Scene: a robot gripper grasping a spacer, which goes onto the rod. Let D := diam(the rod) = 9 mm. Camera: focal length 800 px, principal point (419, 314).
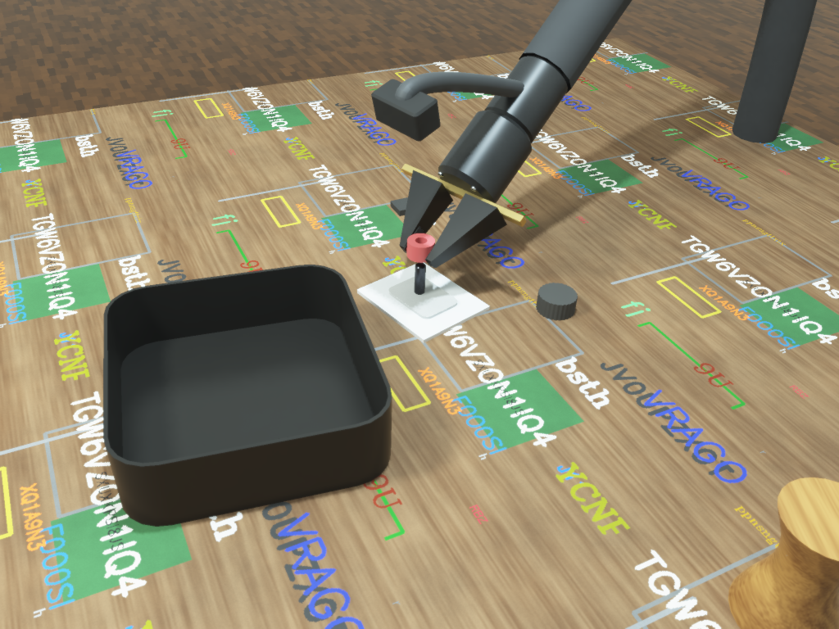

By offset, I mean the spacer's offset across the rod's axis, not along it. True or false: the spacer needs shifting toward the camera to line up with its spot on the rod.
True
